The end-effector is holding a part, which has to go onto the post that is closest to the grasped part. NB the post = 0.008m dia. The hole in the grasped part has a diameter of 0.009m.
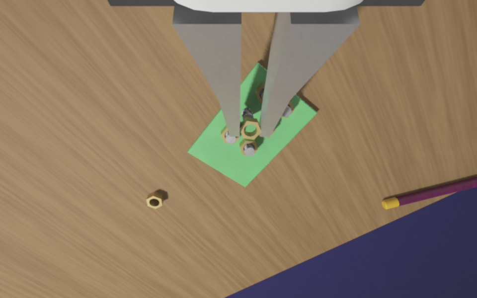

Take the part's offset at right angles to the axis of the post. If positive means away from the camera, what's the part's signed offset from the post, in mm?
+1.7 mm
